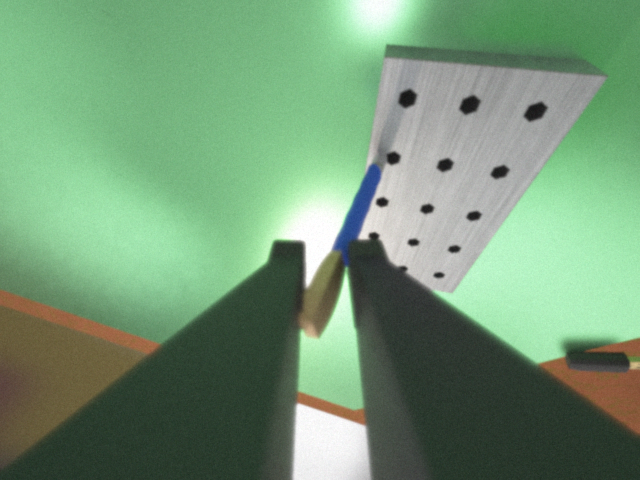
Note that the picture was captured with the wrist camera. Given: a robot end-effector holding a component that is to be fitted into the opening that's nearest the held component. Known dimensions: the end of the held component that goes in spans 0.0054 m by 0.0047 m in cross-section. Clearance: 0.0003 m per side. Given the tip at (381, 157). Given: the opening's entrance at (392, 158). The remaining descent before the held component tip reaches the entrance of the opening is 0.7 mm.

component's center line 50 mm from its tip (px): (348, 234)
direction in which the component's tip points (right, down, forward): [0.34, -0.64, 0.69]
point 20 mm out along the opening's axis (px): (391, 188)
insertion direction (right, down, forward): [0.20, -0.72, 0.66]
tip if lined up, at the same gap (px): (392, 159)
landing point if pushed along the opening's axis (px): (381, 156)
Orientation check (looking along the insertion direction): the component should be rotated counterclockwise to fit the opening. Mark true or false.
False
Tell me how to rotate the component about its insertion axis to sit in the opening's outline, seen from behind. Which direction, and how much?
Clockwise, 18 degrees
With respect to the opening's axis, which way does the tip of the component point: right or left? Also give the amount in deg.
right, 7 deg
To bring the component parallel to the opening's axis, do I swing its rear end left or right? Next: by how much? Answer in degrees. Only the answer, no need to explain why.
right, 7 deg
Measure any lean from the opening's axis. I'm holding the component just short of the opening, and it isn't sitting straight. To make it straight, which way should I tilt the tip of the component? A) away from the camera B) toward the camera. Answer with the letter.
B
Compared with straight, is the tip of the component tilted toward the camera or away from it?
The tip is tilted 6° away from the camera.
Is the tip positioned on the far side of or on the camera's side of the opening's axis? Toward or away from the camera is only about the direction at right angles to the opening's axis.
camera's side
